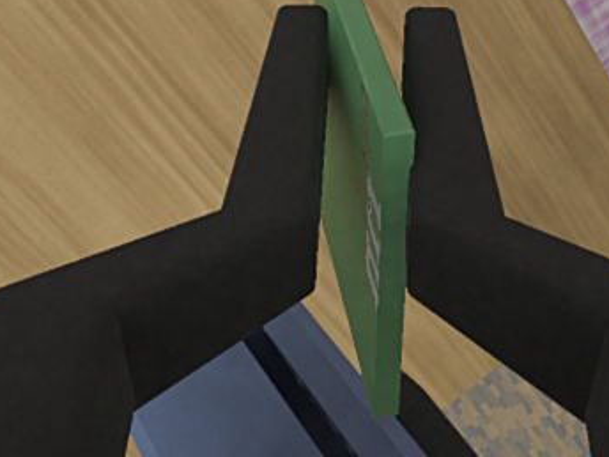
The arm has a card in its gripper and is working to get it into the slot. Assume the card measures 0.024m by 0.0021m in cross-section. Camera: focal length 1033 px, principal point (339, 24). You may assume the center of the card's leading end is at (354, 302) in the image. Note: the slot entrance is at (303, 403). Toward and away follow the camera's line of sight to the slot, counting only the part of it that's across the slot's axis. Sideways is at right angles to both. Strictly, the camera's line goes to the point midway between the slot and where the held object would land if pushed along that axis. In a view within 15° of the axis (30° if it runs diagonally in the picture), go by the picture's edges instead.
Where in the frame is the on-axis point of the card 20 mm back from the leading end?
(356, 142)

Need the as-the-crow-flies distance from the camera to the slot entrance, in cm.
10.3 cm

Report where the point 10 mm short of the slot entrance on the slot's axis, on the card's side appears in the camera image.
(262, 343)

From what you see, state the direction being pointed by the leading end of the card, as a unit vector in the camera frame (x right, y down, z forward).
[0.00, 0.80, 0.60]

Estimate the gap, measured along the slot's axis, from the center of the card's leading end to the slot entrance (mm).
6.9

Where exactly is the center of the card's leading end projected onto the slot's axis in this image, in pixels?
(275, 362)

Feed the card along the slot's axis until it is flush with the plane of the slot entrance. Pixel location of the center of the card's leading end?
(377, 345)

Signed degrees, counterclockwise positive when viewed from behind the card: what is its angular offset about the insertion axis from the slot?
-20

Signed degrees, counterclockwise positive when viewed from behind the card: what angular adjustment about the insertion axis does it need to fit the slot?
+20

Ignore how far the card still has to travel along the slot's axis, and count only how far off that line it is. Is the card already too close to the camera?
No

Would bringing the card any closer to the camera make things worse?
No

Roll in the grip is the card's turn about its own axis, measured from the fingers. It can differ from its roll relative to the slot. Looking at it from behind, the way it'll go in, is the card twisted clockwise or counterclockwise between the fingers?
counterclockwise

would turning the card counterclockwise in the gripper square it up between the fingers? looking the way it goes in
no

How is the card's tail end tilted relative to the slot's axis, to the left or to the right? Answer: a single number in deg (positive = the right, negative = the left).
+18

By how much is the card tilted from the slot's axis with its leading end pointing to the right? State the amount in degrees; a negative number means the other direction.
-18

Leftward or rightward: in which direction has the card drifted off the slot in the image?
Rightward

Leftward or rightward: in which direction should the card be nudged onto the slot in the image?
Leftward
